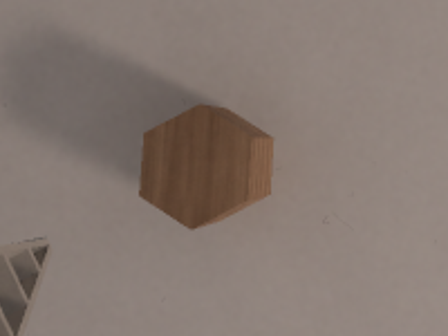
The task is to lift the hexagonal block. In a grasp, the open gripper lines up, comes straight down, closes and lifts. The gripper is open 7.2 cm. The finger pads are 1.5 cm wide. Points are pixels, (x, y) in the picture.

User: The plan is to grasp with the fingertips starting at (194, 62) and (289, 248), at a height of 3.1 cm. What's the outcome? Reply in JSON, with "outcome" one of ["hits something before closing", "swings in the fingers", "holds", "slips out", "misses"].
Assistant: {"outcome": "holds"}
